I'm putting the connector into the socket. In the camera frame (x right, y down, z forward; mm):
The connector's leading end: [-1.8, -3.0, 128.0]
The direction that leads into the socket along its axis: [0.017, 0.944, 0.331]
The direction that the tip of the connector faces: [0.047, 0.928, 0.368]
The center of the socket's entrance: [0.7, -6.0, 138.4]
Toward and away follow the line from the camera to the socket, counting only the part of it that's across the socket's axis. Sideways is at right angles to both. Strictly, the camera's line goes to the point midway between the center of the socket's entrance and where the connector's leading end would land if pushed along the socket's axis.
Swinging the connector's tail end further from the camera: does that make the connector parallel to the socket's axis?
Yes

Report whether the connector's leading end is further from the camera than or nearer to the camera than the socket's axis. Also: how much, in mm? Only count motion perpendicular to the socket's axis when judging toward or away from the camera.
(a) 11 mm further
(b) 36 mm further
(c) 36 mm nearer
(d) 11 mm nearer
d

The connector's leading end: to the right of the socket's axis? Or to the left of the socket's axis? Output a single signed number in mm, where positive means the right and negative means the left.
-3

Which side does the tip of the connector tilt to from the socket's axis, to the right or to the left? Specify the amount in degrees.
Right, 2°
